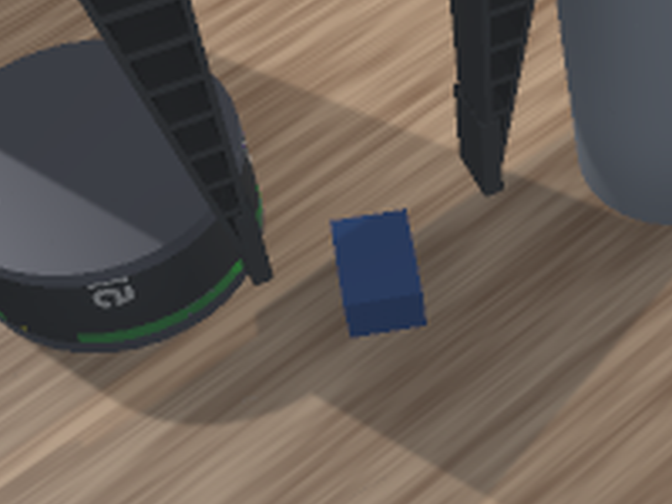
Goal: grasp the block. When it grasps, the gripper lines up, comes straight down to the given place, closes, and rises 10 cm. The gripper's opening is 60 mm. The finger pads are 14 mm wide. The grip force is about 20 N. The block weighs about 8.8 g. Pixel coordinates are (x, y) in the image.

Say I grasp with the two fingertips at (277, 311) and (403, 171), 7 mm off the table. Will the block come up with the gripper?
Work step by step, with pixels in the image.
Way in: clear.
The fingers overlap it by 8 mm from their tips.
They meet a corner or a slope.
That's too steep for friction to hold.
Answer: No.
